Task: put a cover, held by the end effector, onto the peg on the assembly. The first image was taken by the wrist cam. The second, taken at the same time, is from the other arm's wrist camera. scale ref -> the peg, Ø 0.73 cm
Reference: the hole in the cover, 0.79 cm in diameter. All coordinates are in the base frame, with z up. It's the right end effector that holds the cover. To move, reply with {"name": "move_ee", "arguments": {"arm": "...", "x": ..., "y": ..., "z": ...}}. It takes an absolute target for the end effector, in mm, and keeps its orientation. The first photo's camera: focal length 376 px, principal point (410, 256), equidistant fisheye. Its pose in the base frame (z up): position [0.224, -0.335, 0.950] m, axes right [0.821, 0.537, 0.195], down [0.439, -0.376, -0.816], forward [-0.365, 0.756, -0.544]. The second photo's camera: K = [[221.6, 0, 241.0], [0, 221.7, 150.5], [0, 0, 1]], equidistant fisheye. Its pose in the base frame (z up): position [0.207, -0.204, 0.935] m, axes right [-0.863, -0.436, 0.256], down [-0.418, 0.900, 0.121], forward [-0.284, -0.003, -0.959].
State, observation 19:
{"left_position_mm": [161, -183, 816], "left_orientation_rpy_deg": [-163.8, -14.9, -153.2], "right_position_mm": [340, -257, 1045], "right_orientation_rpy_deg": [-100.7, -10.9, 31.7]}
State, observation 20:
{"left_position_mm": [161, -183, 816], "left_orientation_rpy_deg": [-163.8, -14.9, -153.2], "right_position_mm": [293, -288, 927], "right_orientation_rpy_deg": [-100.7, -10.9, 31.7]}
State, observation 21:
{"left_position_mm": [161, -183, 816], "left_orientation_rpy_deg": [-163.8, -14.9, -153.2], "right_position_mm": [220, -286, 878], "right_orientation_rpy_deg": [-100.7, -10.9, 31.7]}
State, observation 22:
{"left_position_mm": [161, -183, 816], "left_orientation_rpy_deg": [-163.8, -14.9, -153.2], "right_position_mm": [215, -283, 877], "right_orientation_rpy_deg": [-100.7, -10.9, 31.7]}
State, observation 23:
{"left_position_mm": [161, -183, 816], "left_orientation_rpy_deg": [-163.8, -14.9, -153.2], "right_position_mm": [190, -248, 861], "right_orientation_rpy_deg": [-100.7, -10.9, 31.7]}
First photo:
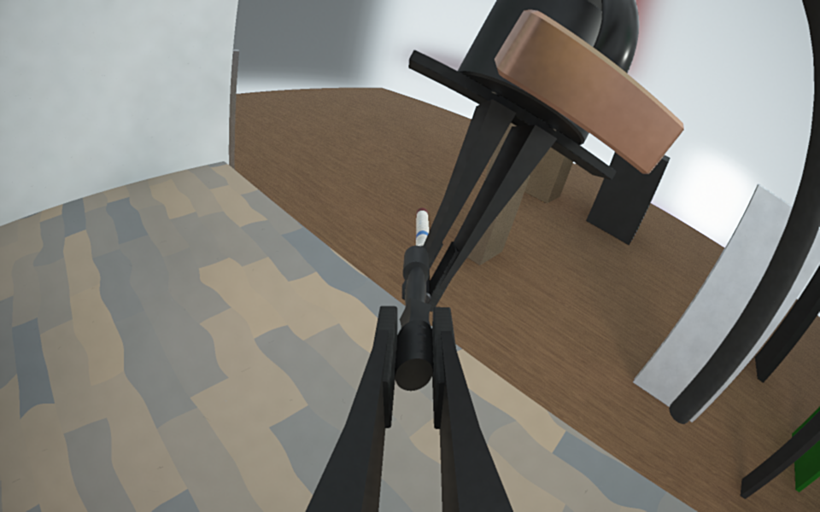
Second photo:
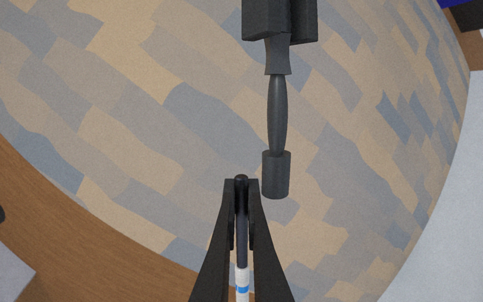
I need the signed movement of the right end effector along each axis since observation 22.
[-25, 35, -16]
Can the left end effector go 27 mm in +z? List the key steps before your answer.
Now at [161, -183, 816]
Move by [0, 0, 27]
x: 161 + 0 = 161
y: -183 + 0 = -183
z: 816 + 27 = 843
So: {"name": "move_ee", "arguments": {"arm": "left", "x": 161, "y": -183, "z": 843}}
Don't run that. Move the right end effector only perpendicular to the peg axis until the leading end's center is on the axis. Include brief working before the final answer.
Now at [190, -248, 861]
Move by [10, 1, -23]
x: 190 + 10 = 200
y: -248 + 1 = -247
z: 861 - 23 = 838
So: {"name": "move_ee", "arguments": {"arm": "right", "x": 200, "y": -247, "z": 838}}
